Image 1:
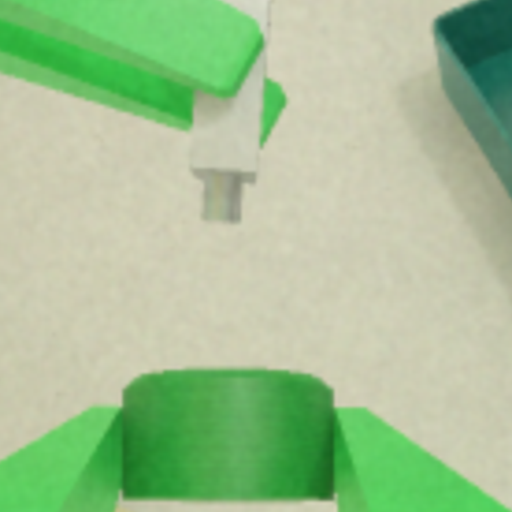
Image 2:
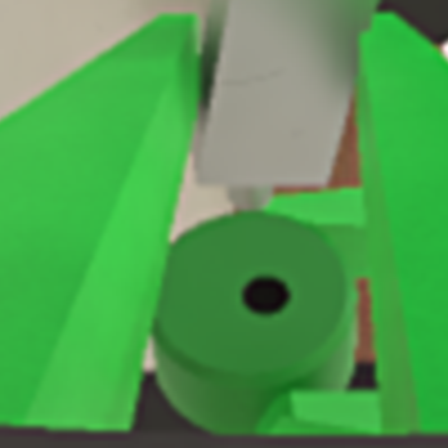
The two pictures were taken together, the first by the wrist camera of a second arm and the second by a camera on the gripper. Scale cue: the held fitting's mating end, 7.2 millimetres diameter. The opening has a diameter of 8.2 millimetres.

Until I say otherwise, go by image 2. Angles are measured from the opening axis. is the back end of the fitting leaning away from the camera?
yes

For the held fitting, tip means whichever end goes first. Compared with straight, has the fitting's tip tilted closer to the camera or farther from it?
Closer to the camera.

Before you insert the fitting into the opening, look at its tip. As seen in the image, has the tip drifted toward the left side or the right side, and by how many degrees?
The left side, 11.2 degrees

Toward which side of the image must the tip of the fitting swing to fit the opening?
Right

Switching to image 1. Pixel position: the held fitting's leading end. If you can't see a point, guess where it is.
(220, 221)

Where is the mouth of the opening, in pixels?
(219, 379)

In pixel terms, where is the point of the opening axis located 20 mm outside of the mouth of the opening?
(219, 266)

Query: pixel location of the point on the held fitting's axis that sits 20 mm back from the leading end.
(229, 113)

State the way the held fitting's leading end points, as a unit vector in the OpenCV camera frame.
[-0.08, 1.00, 0.02]

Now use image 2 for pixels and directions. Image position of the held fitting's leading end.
(247, 195)

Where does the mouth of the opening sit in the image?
(265, 295)

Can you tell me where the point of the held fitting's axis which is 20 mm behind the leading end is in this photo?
(269, 100)

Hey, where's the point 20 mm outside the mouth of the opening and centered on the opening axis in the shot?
(262, 227)

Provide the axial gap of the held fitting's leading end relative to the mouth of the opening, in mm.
28.9

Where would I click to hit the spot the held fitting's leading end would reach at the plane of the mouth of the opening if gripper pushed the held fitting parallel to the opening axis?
(254, 296)

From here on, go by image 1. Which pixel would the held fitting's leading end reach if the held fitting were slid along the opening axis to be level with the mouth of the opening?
(219, 380)

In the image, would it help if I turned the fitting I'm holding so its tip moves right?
Yes

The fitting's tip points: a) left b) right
a

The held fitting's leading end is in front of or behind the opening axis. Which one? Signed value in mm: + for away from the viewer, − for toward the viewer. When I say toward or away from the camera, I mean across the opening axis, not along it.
1.9

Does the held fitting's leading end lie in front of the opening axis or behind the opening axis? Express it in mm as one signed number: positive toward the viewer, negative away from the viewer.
-1.9
